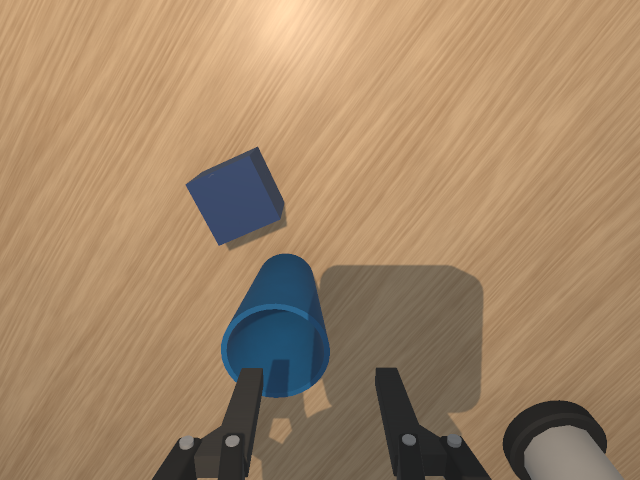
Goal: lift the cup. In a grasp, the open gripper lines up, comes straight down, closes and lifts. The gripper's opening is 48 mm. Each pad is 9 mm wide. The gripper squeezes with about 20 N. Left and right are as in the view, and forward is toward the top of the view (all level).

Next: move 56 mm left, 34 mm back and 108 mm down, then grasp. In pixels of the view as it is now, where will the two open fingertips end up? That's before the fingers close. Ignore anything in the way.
(199, 321) and (270, 320)

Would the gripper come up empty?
No.

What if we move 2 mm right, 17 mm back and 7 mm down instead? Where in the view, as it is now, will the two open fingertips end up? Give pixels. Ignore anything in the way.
(270, 398) and (375, 397)

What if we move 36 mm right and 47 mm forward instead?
(350, 274) and (470, 274)

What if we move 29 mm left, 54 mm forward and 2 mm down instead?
(184, 257) and (307, 257)

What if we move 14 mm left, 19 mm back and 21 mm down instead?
(240, 384) and (338, 383)

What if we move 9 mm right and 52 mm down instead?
(289, 317) and (378, 317)

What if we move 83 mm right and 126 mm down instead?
(402, 264) and (470, 264)

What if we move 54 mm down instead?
(273, 315) and (361, 315)

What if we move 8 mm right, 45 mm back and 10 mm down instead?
(285, 442) and (384, 441)
